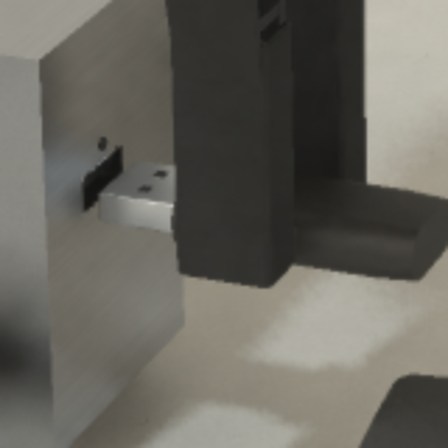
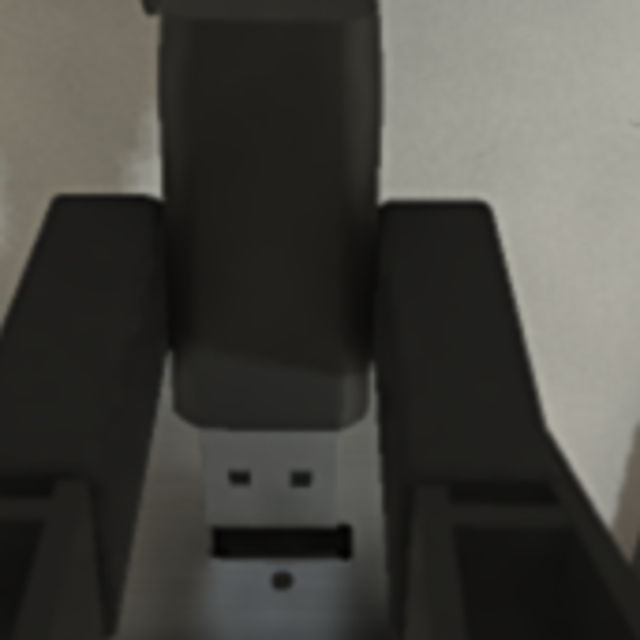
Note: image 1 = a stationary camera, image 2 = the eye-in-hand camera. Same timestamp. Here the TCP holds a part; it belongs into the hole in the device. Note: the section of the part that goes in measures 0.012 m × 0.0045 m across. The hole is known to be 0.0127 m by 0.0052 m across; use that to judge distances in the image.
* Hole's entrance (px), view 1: x=102, y=178
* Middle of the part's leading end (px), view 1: x=117, y=190
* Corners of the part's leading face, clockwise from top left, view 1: x=98, y=192, x=134, y=159, x=135, y=188, x=99, y=222
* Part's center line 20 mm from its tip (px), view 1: x=247, y=210
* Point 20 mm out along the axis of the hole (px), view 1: x=233, y=198
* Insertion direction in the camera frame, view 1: [-0.95, -0.11, 0.30]
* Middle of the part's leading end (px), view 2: x=271, y=512
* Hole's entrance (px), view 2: x=283, y=541
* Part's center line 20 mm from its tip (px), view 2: x=271, y=326
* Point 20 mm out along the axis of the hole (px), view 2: x=284, y=356
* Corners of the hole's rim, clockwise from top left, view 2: x=215, y=521, x=353, y=523, x=354, y=561, x=211, y=559
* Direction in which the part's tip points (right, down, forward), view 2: [-0.01, 0.86, 0.51]
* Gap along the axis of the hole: 1.6 mm
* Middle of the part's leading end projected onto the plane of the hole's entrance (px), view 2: x=271, y=525
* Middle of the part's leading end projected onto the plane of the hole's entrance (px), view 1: x=106, y=188
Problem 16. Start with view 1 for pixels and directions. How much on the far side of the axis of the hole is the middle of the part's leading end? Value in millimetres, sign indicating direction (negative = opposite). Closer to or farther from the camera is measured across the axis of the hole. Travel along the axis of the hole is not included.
2.0
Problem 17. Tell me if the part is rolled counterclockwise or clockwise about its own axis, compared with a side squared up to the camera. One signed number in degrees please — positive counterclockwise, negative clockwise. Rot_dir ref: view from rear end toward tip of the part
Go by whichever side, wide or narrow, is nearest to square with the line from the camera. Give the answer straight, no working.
27.2
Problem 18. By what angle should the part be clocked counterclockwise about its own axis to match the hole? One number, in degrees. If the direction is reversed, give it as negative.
0.0
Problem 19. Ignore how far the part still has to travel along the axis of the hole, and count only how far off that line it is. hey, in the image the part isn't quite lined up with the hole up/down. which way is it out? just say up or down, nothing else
down
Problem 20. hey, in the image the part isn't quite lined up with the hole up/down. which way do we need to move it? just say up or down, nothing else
up
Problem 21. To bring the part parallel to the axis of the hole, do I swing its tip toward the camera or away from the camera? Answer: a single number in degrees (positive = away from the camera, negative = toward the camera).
0.0
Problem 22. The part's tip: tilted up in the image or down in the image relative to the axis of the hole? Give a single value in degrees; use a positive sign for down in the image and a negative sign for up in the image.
0.0
